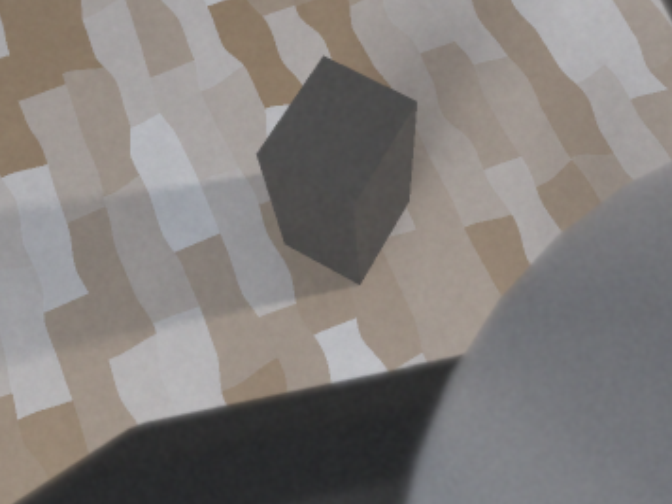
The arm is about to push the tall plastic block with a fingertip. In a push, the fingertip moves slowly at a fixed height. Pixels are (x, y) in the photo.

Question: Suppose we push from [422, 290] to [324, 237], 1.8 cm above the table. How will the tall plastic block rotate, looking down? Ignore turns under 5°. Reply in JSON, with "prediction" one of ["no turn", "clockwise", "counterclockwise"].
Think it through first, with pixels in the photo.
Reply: In the photo, it goes mostly left.
The center of mass is at [343, 181]. Projected to the push's height, it's at [345, 198].
The push's line passes below the center of mass.
Pushing left, below the center of mass, turns it clockwise.
Answer: {"prediction": "clockwise"}
